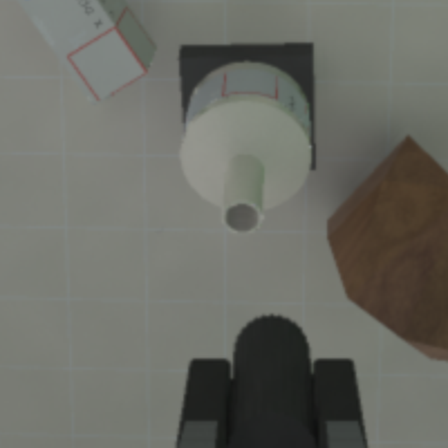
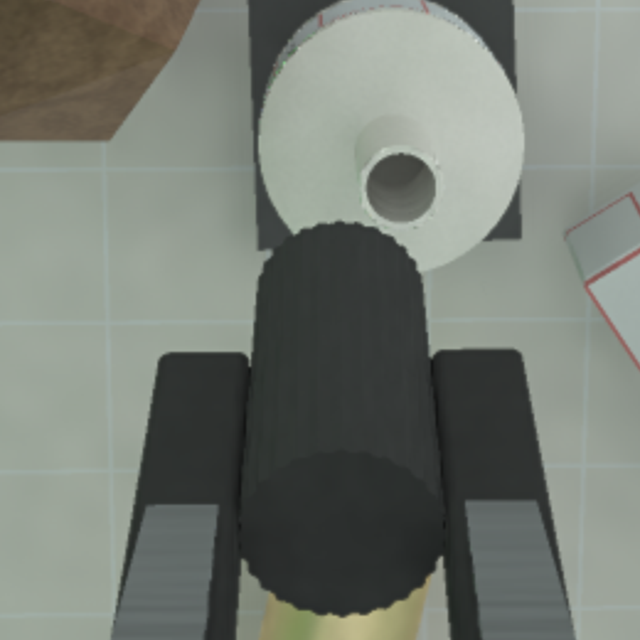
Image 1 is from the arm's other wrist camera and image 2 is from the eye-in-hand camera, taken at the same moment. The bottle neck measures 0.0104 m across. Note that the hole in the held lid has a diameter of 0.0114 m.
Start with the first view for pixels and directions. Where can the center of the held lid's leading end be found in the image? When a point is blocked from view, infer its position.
[271, 352]
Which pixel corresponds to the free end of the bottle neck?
[242, 217]
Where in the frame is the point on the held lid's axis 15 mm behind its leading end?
[271, 400]
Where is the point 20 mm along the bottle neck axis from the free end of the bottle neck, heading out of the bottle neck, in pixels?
[238, 280]
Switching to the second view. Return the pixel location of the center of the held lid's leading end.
[340, 292]
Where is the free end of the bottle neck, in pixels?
[401, 188]
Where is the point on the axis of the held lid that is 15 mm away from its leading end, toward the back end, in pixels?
[341, 400]
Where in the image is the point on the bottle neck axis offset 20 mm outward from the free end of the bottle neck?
[411, 236]
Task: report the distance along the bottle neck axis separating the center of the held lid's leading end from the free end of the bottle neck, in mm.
39 mm
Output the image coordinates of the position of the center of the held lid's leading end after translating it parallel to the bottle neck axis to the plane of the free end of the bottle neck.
[335, 187]
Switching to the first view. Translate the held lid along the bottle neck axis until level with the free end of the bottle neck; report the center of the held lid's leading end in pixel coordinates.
[273, 218]
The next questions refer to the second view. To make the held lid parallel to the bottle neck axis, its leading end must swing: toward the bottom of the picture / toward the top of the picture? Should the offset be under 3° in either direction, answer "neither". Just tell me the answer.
Down
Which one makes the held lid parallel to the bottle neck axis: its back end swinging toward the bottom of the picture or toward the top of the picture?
Up
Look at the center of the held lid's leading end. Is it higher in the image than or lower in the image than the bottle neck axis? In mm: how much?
0 mm
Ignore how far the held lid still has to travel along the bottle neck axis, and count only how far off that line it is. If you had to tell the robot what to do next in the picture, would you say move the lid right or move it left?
I'd say move it right.
